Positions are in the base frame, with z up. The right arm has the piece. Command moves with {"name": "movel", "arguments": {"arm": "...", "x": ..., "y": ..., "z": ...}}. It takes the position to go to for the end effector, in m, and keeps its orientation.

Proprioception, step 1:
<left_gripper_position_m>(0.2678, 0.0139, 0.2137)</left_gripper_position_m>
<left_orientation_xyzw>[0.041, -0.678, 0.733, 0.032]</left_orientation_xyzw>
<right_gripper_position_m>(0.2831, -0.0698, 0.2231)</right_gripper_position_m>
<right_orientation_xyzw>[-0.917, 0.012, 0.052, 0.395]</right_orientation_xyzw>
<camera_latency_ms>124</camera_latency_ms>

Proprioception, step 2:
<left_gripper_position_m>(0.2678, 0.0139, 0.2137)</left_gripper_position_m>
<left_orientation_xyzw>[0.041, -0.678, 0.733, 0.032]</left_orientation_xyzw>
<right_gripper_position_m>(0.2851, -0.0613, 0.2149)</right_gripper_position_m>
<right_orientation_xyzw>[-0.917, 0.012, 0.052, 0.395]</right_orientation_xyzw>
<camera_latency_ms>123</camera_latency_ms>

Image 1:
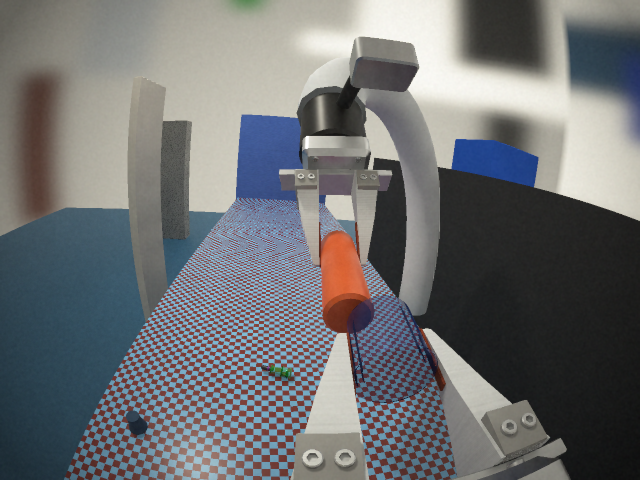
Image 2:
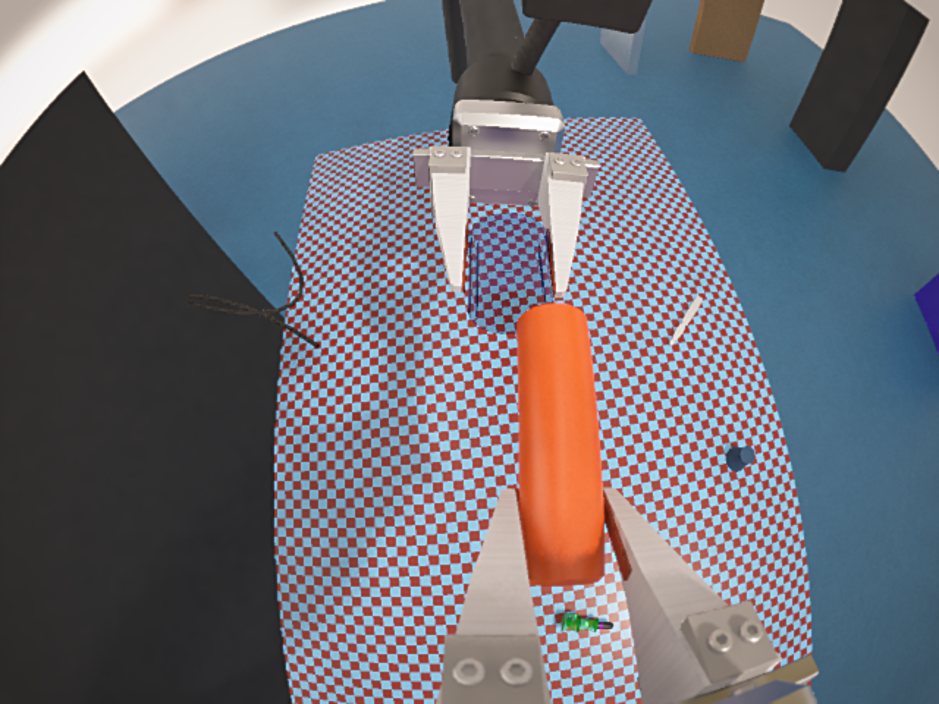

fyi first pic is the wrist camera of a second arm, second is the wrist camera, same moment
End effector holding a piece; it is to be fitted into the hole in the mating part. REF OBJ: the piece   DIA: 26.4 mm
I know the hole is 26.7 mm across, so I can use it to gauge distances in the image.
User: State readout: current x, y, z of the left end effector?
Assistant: (0.2678, 0.0139, 0.2137)
